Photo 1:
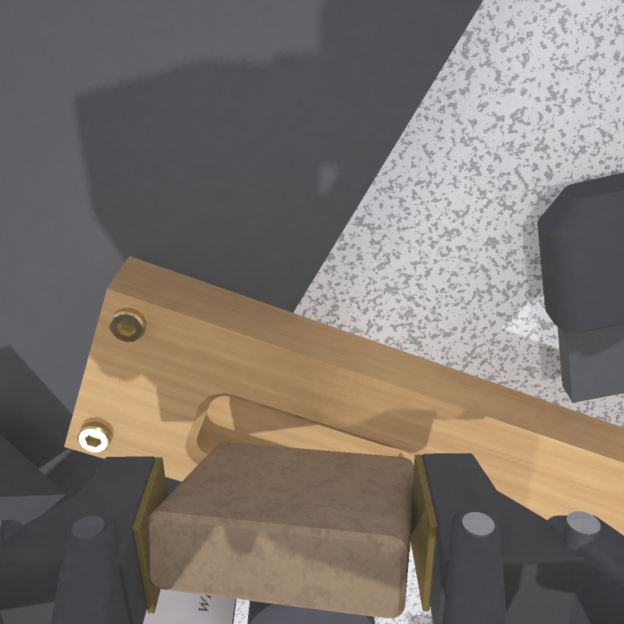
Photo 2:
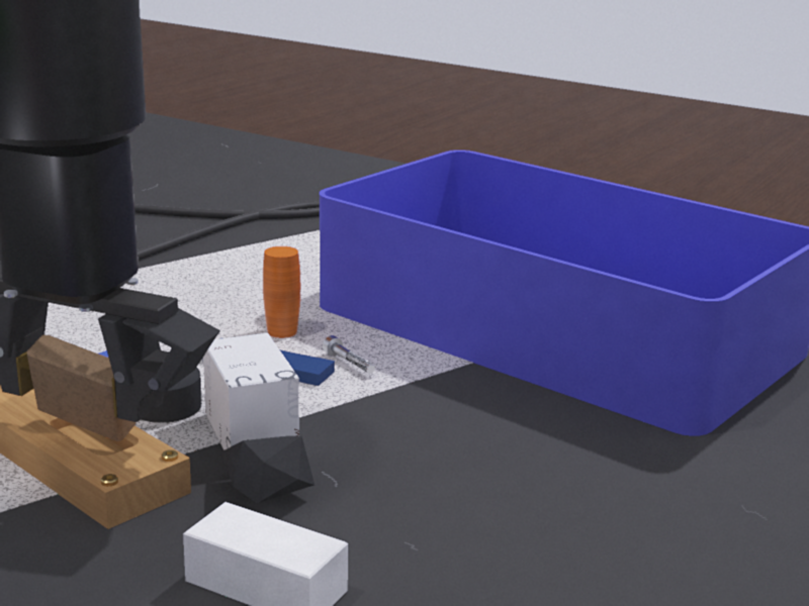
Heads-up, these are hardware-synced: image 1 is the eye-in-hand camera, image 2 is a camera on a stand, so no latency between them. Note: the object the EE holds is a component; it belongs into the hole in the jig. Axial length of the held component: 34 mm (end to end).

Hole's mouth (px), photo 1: (301, 458)
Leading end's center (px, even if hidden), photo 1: (312, 478)
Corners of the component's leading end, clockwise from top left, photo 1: (219, 444), (410, 460), (408, 515), (219, 496)
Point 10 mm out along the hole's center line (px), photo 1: (300, 491)
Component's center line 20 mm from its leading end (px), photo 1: (290, 524)
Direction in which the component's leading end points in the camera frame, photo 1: [0.19, -0.15, 0.97]
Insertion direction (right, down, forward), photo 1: [0.01, -0.45, 0.89]
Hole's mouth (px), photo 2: (90, 429)
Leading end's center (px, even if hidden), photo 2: (86, 416)
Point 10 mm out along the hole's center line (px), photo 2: (88, 408)
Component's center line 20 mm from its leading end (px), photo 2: (81, 382)
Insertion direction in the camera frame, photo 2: [-0.03, 0.93, 0.37]
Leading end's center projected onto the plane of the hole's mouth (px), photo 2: (87, 427)
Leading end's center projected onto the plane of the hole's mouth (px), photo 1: (312, 462)

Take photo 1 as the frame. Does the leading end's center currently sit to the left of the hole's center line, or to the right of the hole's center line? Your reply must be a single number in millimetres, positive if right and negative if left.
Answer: 2.3

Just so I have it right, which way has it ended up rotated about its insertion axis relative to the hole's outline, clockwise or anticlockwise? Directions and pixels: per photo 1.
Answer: Anticlockwise

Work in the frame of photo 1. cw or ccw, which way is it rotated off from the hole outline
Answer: ccw

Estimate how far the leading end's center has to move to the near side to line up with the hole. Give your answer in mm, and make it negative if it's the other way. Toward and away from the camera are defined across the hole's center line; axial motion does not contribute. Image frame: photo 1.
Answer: 1.0

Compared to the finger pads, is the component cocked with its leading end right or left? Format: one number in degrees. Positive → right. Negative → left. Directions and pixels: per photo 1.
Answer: 10

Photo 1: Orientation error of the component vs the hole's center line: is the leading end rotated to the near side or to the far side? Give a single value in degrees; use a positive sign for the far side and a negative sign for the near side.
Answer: 18

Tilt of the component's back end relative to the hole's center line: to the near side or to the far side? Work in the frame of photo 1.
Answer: Near side

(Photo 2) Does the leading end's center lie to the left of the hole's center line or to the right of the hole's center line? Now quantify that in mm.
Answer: 1.1 mm left

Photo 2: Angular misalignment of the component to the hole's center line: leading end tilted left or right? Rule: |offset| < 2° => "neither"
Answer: Right

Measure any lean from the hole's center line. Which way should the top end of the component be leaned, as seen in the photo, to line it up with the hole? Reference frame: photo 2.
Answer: Right
